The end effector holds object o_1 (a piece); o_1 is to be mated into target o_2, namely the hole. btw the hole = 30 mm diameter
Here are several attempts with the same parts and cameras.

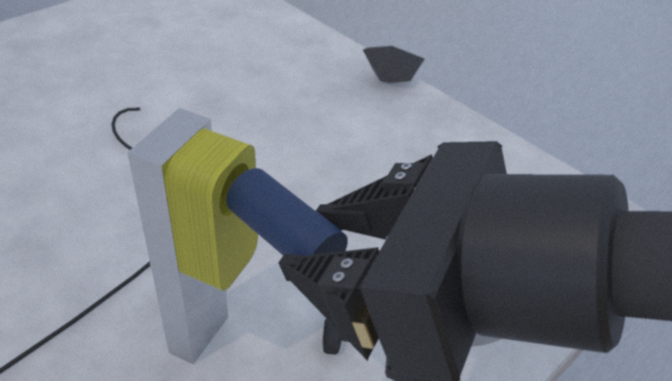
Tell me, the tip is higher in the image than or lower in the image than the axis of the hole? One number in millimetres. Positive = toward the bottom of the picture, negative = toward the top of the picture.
-1.9

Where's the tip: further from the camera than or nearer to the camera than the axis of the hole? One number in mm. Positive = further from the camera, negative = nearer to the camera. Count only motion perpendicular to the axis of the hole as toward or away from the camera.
0.5

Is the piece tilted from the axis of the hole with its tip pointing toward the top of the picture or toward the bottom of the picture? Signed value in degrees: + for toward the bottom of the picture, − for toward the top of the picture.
-15

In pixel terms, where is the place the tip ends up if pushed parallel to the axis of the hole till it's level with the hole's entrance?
[236, 186]

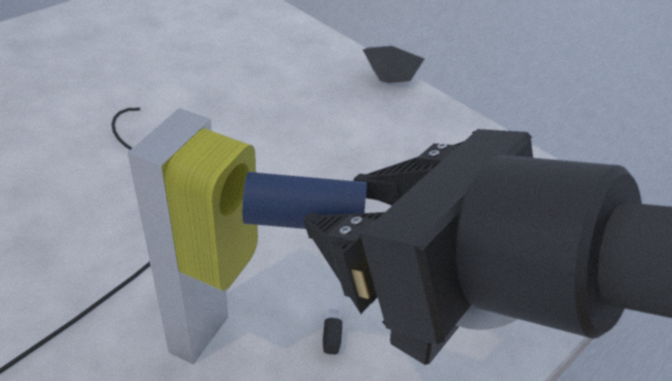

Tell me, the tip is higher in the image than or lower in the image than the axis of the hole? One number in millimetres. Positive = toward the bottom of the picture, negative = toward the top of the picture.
1.8

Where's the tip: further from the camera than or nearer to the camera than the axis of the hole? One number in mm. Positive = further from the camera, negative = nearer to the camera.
-2.1

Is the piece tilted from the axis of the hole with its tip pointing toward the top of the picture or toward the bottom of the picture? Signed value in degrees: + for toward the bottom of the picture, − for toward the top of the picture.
16

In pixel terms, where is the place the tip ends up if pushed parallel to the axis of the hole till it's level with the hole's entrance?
[232, 192]

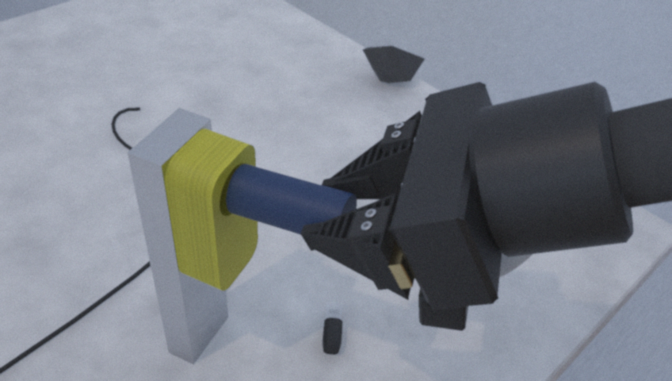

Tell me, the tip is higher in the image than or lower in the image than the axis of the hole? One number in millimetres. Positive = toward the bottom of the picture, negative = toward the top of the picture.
-1.4

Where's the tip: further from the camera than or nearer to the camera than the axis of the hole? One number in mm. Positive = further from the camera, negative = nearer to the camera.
1.7

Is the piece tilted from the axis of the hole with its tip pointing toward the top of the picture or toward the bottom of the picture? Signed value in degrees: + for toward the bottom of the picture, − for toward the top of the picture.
4

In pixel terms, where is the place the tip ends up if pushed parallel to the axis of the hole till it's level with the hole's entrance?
[237, 187]

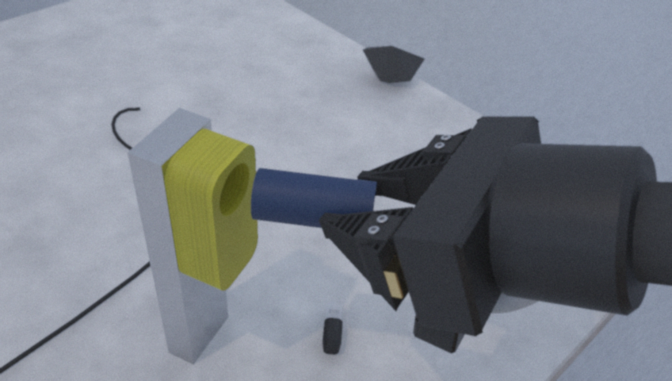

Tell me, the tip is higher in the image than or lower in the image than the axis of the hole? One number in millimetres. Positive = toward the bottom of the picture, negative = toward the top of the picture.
-2.2

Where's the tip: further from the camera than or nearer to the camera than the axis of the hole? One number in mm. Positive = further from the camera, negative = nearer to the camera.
0.2

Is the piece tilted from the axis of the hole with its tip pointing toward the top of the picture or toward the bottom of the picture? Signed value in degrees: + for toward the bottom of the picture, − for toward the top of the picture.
14

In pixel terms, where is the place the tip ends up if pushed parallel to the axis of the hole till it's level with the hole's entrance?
[236, 185]

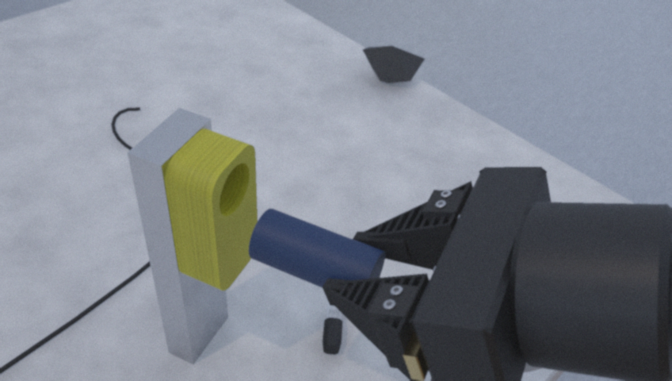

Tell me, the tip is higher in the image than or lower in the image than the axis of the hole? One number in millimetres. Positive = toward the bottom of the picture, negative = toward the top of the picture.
16.0

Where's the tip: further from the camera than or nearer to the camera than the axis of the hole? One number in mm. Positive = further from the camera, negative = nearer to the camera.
-6.9

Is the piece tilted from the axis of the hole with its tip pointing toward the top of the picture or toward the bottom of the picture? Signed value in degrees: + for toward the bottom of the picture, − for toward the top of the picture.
0

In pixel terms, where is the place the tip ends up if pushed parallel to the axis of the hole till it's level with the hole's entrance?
[218, 216]

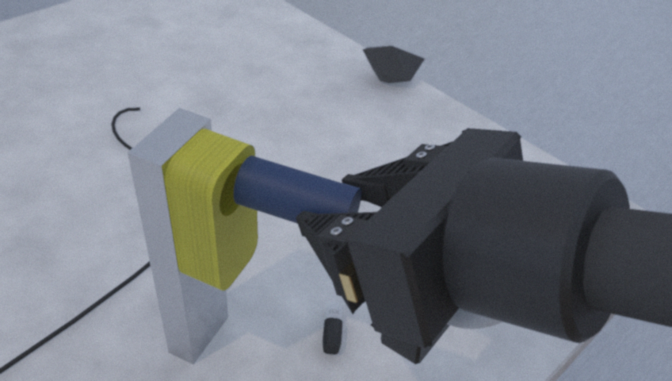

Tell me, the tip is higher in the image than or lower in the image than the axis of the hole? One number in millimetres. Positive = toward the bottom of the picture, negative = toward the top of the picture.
-6.9

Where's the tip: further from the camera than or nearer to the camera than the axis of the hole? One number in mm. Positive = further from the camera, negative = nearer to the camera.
6.0

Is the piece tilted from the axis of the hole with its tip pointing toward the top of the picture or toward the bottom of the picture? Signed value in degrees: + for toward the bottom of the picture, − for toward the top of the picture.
3

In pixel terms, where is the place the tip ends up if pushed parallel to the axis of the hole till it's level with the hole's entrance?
[243, 179]
